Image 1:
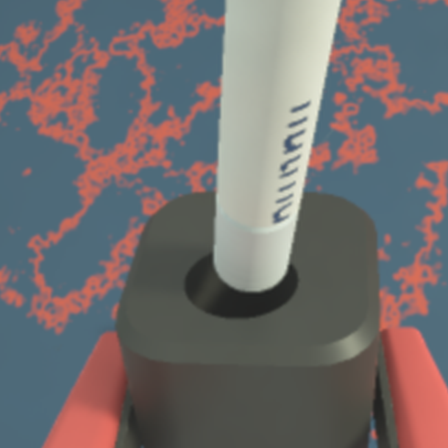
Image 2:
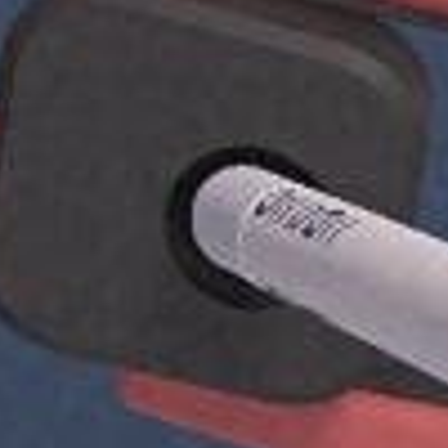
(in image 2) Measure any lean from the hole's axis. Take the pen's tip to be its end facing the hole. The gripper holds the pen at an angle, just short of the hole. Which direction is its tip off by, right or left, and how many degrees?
Left, 21.9 degrees

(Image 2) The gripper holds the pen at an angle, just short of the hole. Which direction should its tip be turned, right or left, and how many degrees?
Right, 21.9 degrees

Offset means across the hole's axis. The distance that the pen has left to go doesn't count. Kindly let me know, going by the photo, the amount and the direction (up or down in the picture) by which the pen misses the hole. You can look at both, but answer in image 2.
Up, 1.3 mm
